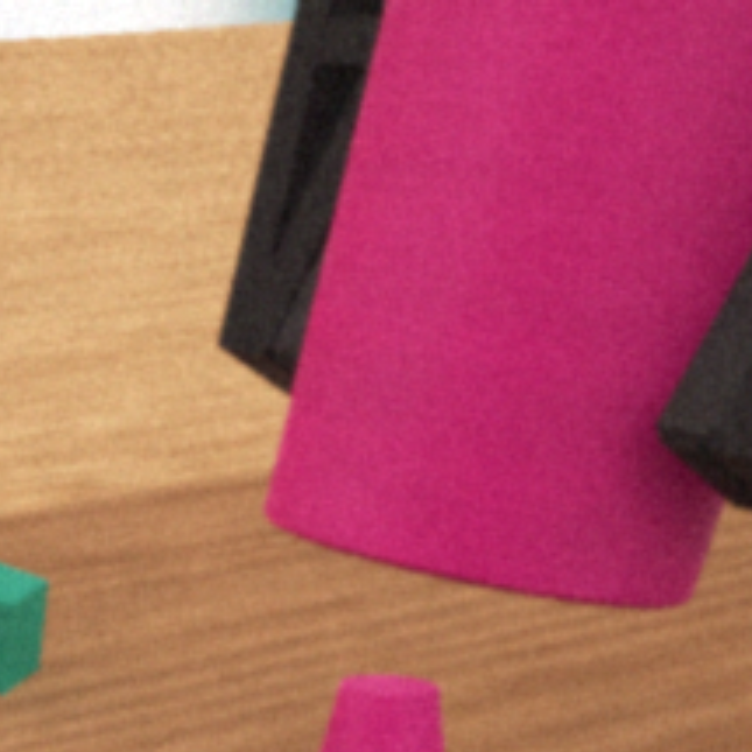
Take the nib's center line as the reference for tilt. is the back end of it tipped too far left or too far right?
right
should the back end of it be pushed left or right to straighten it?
left
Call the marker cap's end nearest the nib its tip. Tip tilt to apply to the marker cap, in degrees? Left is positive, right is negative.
-9°
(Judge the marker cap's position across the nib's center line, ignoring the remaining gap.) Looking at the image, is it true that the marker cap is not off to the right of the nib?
No
